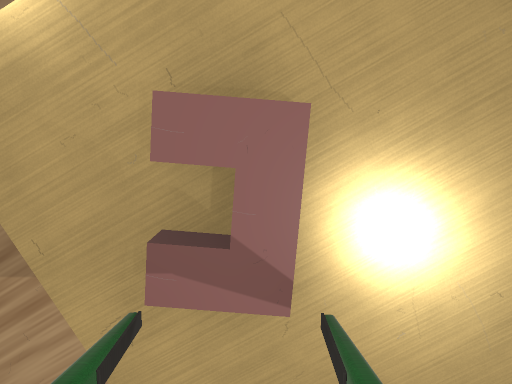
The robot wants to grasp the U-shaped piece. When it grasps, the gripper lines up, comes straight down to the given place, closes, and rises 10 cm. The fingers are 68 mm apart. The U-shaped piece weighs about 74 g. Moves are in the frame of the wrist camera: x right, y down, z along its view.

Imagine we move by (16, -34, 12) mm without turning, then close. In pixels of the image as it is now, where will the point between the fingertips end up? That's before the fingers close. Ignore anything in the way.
(271, 225)

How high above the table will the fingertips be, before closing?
11 mm

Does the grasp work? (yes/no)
yes
